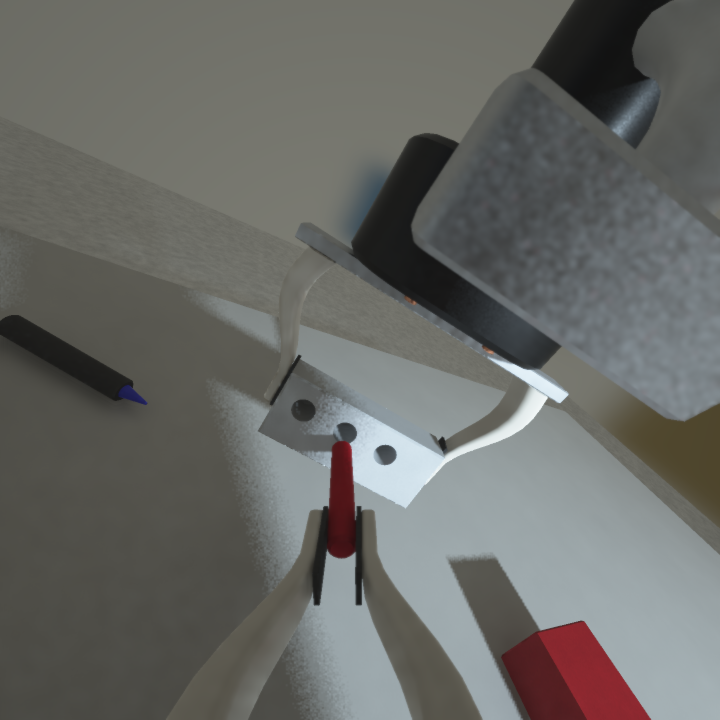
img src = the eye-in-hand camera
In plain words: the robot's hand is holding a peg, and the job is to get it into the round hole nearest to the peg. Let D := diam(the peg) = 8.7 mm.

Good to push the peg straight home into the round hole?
No. Swing the peg's rear end 3° to the left, pivoting on its tip. Move the peg 1 mm to the right and 5 mm nearer to the camera. Then guide it straight in.
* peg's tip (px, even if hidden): (341, 448)
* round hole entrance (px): (345, 433)
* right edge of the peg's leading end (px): (349, 448)
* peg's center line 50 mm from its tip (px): (342, 540)
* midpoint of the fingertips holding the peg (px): (342, 518)
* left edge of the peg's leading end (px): (334, 447)
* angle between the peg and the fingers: 5°
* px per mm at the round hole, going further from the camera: 2.0
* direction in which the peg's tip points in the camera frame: [-0.05, -0.29, 0.96]
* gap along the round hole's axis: 4 mm
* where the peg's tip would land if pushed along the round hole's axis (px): (342, 443)
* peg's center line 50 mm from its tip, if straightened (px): (332, 540)
